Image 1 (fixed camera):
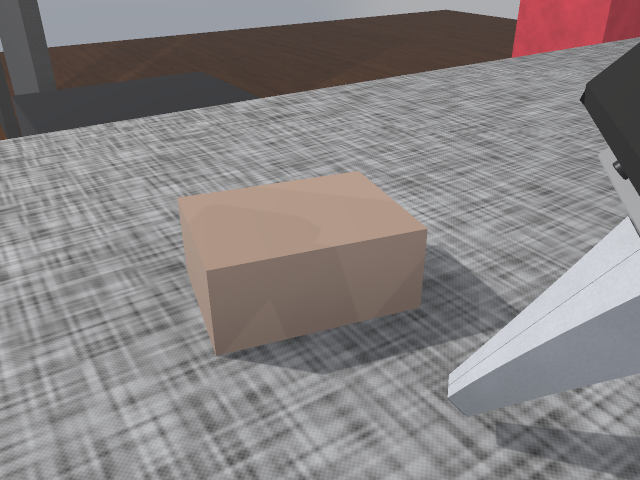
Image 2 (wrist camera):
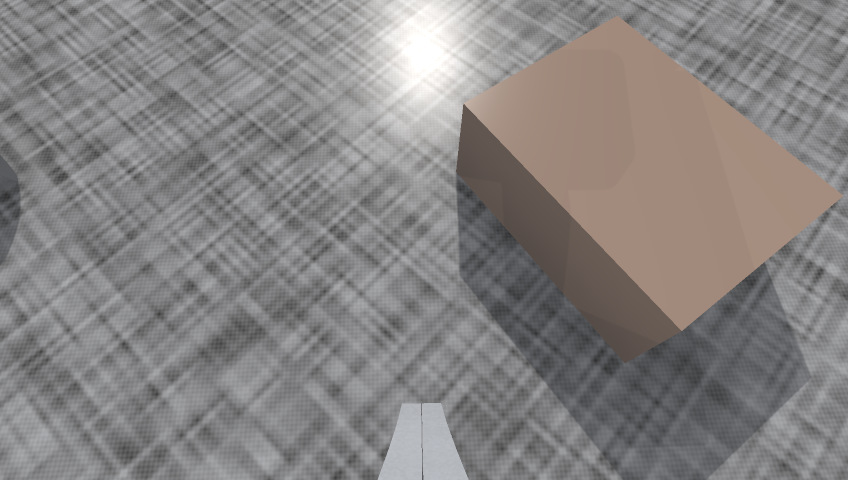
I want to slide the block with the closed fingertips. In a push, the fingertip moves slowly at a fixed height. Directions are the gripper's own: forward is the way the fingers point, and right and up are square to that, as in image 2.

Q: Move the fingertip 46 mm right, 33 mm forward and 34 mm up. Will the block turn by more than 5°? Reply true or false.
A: false

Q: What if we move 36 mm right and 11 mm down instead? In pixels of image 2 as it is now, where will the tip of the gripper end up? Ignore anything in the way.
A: (569, 450)
